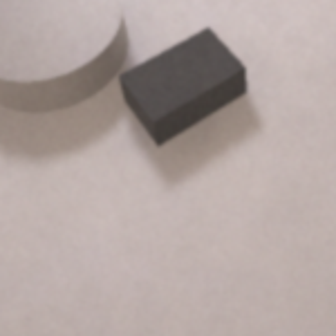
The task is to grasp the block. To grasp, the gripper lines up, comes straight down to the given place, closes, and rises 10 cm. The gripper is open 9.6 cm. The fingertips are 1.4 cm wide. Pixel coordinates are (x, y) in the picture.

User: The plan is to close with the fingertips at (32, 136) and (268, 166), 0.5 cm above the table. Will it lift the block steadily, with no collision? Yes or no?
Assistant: No
